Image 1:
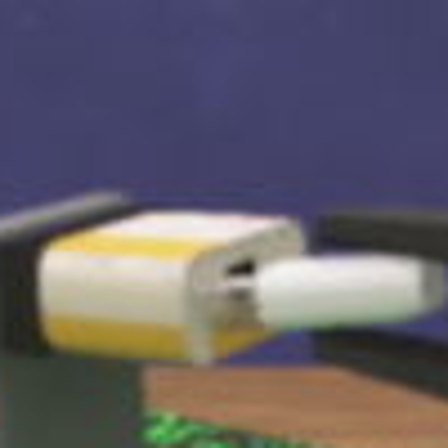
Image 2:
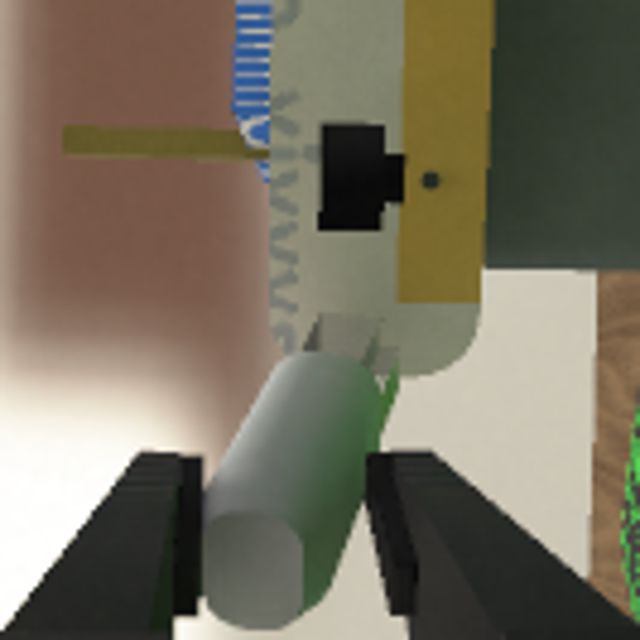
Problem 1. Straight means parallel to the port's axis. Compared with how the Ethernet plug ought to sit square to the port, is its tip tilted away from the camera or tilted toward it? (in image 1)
Away from the camera

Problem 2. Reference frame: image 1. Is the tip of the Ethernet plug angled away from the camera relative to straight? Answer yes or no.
yes

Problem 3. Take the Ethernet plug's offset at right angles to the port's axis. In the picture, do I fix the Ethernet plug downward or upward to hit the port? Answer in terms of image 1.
Fix it upward in the picture.

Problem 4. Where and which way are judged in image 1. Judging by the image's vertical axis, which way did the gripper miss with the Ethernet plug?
Down

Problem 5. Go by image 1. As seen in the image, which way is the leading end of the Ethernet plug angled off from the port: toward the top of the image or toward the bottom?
bottom

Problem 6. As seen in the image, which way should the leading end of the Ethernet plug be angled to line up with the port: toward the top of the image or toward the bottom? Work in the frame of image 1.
top

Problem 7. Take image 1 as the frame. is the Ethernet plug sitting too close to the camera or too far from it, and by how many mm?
too close to the camera, 19.1 mm
